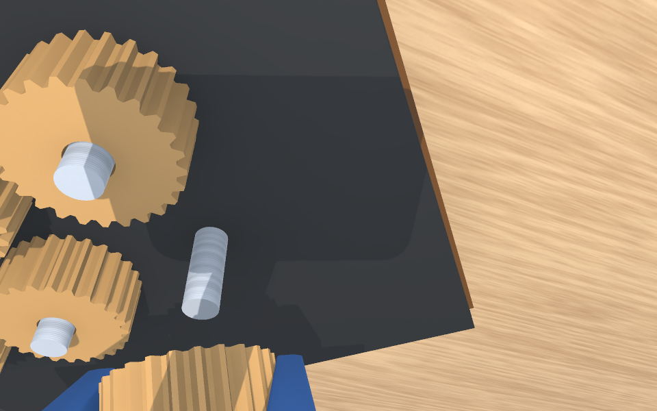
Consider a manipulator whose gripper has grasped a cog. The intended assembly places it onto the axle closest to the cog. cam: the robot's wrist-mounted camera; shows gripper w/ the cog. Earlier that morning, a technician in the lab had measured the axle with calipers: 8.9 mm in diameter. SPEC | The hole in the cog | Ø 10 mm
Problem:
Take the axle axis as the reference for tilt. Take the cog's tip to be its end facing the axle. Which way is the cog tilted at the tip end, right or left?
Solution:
Left
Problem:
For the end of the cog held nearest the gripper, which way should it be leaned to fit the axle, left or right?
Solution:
left
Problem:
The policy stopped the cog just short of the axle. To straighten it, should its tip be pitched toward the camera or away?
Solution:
Its tip should be pitched away from the camera.
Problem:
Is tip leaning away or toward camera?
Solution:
toward
